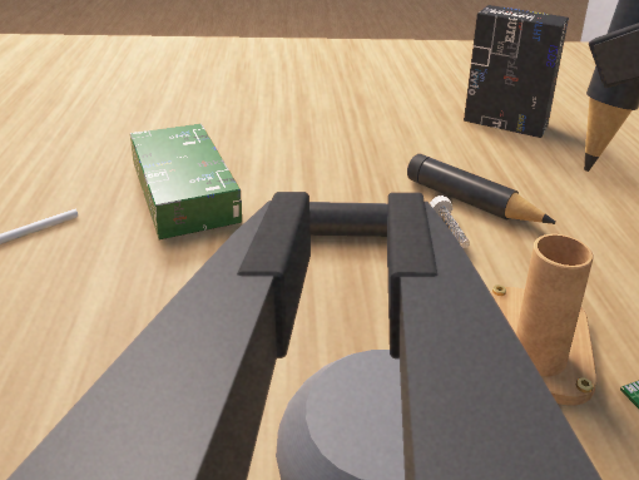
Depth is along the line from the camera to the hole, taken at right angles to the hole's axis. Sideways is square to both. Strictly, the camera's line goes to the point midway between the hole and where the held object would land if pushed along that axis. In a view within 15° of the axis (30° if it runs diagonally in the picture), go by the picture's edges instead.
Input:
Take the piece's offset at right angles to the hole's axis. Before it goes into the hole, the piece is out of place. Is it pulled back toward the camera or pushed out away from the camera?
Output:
Pushed out

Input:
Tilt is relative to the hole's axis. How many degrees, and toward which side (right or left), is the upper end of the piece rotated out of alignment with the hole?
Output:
7° to the right

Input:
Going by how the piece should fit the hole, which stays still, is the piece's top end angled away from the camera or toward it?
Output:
The top end is angled 9 degrees away from the camera.

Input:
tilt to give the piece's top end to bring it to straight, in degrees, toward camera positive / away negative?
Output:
+9°

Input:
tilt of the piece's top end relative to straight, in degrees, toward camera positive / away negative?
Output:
-9°

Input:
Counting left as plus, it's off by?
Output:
-2 mm
